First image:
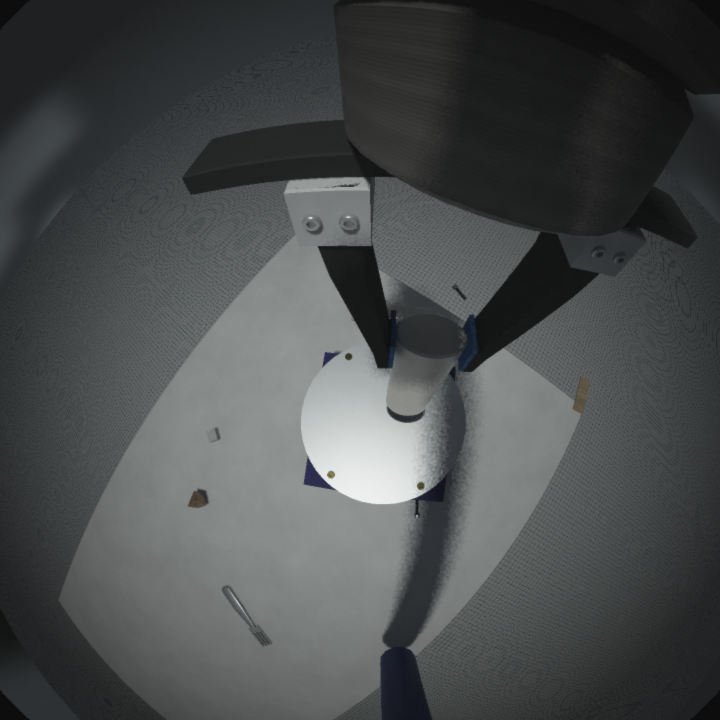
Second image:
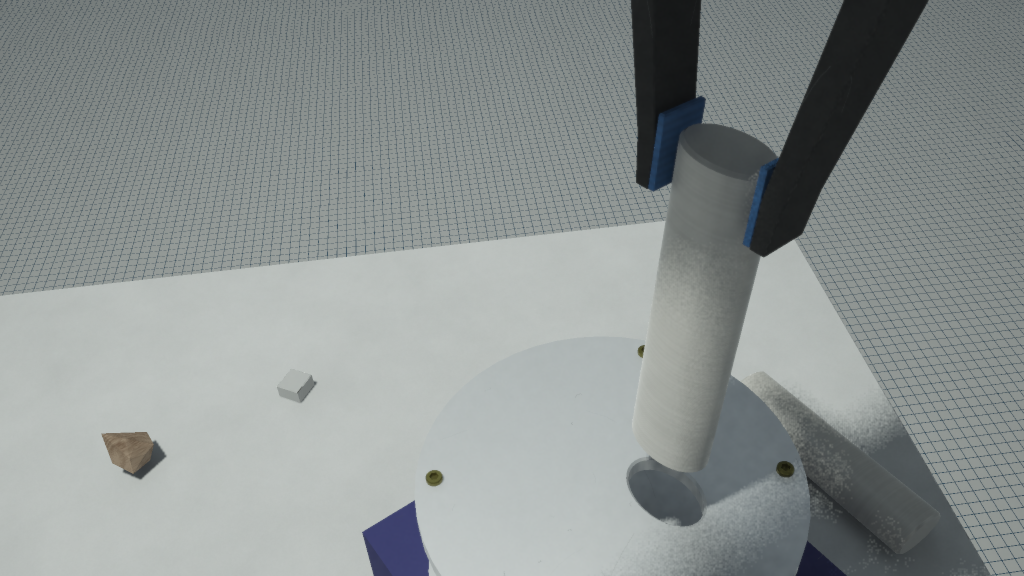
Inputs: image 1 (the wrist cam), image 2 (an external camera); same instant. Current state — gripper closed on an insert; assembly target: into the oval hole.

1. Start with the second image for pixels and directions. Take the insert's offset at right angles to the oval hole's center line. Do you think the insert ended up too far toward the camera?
No
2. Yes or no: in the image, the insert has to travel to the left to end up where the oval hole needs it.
No
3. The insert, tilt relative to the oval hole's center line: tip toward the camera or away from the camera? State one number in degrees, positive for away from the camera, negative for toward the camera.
-4
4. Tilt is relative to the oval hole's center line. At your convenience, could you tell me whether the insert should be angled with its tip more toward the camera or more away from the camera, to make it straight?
Away
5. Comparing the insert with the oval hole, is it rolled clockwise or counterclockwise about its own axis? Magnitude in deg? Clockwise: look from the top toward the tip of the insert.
clockwise, 2°
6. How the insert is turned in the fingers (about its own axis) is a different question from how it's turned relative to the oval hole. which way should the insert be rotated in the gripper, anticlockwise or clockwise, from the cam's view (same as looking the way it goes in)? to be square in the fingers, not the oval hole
anticlockwise
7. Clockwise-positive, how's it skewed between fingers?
+6°
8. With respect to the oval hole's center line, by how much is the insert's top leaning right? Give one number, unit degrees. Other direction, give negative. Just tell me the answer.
3
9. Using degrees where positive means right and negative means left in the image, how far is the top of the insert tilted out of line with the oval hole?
3°
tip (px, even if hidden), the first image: [405, 402]
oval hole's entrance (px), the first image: [406, 409]
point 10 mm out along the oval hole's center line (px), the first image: [407, 407]
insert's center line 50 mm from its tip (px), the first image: [413, 384]
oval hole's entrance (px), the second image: [665, 490]
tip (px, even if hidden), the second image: [669, 441]
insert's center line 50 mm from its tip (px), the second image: [690, 341]
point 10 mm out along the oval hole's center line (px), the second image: [667, 475]
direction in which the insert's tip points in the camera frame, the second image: [-0.03, 0.77, 0.63]
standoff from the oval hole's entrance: 26.1 mm
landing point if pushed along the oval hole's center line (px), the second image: [664, 483]
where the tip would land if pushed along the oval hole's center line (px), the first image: [403, 406]
